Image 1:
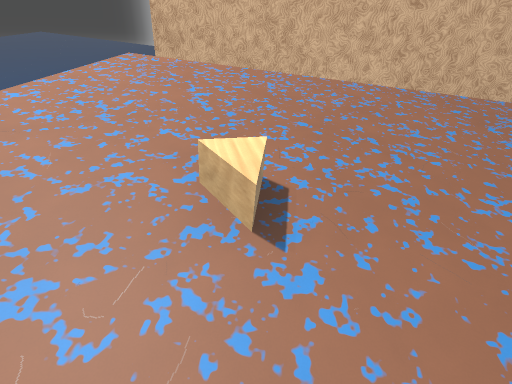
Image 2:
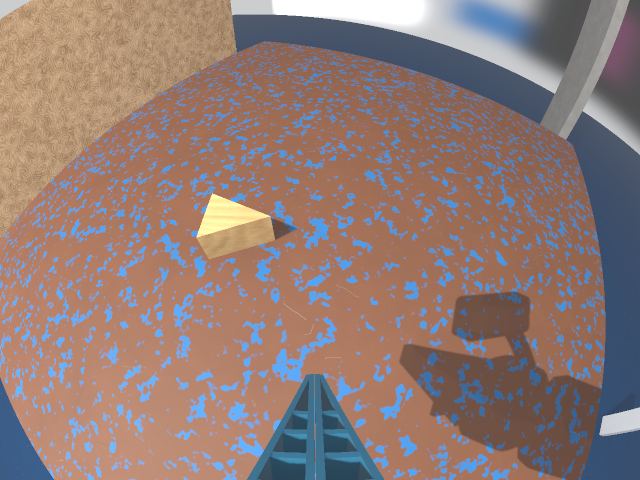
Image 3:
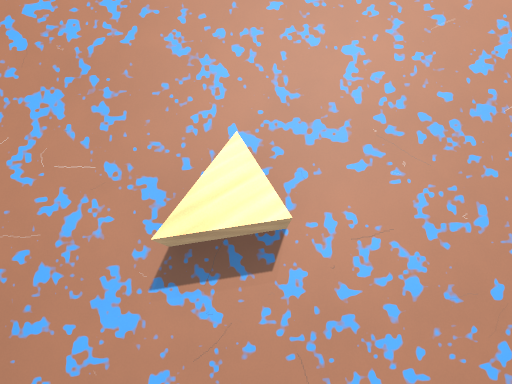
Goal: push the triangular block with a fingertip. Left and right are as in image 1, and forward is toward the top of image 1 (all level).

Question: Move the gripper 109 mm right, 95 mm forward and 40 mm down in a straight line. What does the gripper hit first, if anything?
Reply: Nothing
